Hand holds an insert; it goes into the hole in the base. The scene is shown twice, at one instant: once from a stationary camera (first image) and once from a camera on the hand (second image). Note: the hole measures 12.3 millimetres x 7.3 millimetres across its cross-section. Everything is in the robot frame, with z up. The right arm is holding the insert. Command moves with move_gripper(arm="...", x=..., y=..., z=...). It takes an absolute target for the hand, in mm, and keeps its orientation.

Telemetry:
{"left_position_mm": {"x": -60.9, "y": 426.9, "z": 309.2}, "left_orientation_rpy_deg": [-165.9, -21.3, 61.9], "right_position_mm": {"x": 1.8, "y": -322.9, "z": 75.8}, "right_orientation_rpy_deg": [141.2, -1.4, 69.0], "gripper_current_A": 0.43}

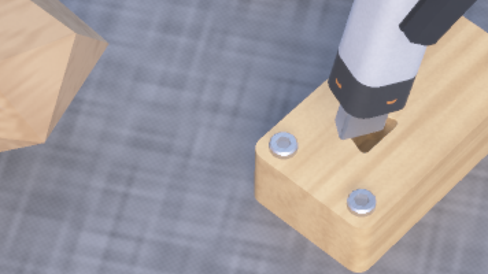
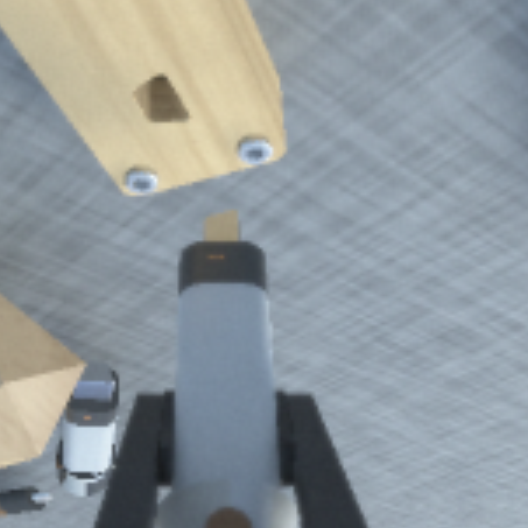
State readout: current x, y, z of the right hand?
{"x": 1.8, "y": -322.9, "z": 75.8}
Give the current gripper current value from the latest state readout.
0.43 A
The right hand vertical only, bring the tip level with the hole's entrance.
move_gripper(arm="right", x=1.8, y=-322.9, z=54.9)
